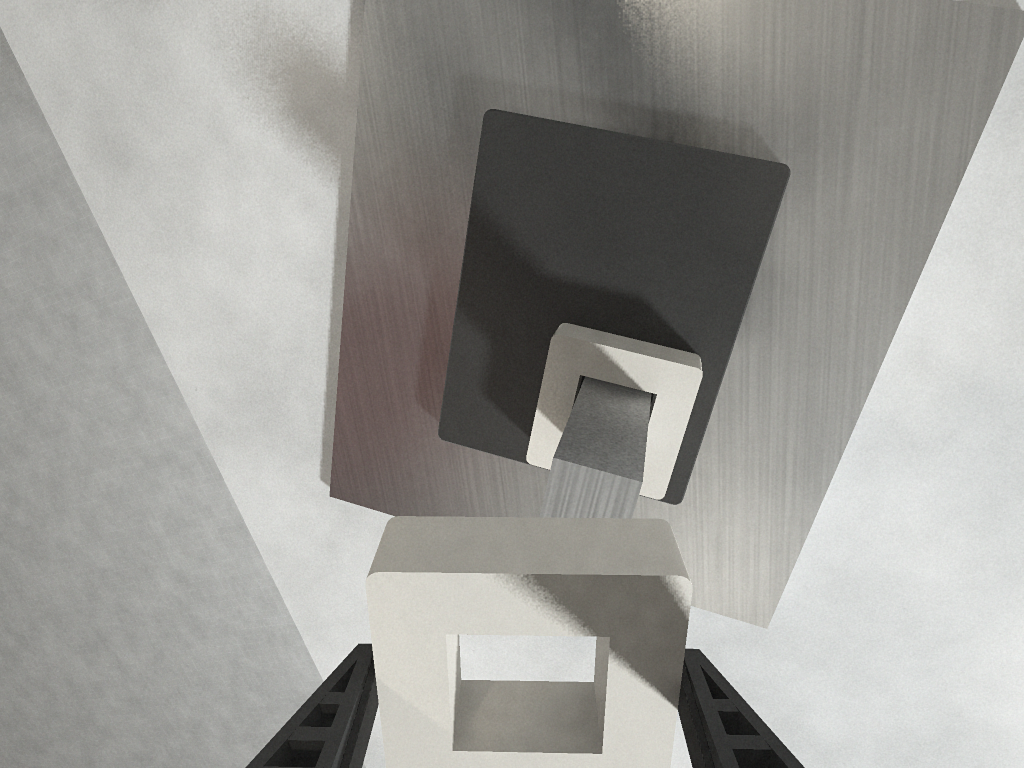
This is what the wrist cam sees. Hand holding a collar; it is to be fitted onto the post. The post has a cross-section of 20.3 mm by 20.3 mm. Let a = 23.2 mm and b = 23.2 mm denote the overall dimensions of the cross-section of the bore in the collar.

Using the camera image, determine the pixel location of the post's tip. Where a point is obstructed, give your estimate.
(587, 507)
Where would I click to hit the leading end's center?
(527, 628)
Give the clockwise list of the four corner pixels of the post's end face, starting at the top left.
(553, 457), (642, 482), (620, 556), (536, 531)
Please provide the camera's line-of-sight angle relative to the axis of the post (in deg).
32
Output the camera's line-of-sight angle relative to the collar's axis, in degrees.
43
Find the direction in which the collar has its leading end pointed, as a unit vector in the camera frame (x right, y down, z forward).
[0.03, -0.37, 0.93]
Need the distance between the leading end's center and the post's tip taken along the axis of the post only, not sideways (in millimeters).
42.0
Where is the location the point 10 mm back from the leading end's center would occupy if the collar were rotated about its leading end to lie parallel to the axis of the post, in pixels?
(513, 674)
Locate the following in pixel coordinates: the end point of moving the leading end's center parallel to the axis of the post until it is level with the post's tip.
(566, 501)
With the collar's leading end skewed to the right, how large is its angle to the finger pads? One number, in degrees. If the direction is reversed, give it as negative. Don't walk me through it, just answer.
0
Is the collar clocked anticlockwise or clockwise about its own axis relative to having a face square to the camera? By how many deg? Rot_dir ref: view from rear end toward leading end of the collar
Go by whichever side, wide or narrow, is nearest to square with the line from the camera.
0 degrees
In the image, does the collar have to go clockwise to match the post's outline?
Yes.
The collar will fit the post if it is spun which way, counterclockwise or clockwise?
clockwise
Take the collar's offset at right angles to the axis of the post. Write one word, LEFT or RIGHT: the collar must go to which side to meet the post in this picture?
RIGHT
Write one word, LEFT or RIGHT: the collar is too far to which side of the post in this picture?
LEFT
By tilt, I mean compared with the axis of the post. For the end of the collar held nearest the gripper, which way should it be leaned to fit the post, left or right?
left
